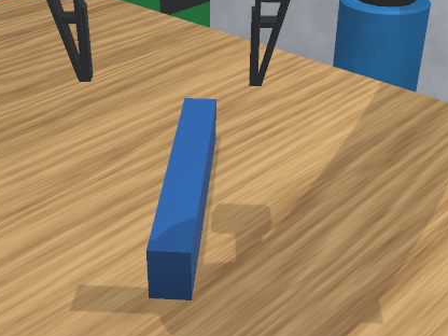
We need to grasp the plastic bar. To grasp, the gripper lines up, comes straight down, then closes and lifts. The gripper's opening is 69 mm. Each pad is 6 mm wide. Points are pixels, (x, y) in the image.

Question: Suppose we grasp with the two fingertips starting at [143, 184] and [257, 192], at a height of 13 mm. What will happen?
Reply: It's held firmly, and lifts cleanly.
